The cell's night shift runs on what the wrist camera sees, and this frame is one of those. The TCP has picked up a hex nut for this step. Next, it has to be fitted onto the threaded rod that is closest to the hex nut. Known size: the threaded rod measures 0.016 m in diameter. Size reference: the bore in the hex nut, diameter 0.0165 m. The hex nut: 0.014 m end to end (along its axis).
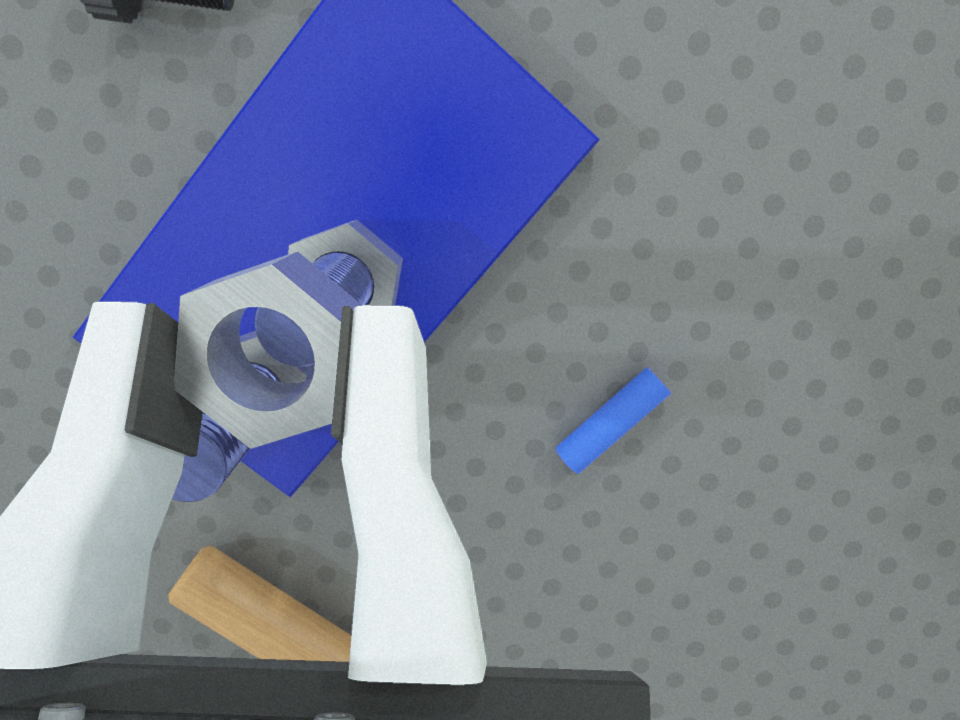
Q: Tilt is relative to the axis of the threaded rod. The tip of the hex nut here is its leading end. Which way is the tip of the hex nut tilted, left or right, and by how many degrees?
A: Right, 3 degrees

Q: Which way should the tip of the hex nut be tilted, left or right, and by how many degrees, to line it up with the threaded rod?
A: Left, 3 degrees

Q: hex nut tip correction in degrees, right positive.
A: -3
